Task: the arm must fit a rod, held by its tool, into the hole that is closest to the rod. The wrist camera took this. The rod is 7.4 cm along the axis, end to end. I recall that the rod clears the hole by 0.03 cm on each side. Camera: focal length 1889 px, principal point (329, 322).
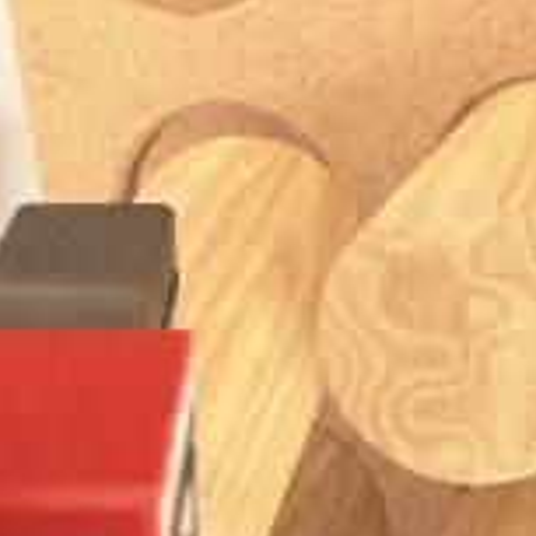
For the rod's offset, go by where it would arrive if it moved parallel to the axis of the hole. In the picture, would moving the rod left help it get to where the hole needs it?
Yes
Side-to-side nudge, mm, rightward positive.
-5.7 mm
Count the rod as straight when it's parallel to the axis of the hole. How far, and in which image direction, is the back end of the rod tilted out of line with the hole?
7° to the right
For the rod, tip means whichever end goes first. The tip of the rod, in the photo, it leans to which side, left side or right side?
left
